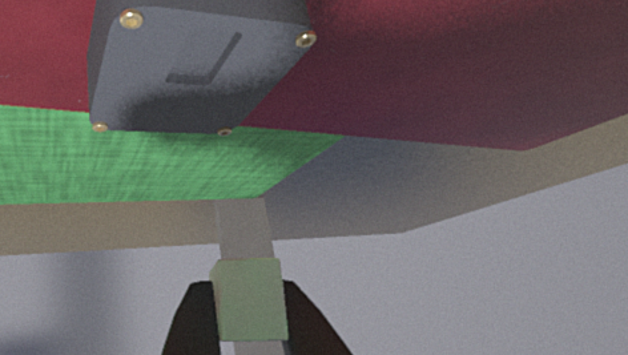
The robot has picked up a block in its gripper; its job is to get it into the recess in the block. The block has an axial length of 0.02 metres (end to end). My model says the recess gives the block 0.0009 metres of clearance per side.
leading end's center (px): (240,265)
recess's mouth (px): (201,59)
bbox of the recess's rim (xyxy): [164, 26, 244, 85]
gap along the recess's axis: 73.6 mm
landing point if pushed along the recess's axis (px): (207,58)
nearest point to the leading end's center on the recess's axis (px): (232,266)
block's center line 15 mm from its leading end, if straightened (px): (248,318)
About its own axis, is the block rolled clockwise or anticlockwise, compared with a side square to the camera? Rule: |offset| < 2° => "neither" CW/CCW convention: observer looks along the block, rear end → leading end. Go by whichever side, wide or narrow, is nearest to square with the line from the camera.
clockwise
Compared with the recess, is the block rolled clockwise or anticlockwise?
anticlockwise
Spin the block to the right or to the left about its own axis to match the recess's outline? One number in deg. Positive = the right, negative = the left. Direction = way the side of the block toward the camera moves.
16
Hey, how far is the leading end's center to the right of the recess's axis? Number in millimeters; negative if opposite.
2.5
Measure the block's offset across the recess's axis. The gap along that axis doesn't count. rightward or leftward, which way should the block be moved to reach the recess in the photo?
leftward
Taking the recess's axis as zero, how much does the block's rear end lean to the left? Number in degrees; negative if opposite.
5
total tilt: 5°
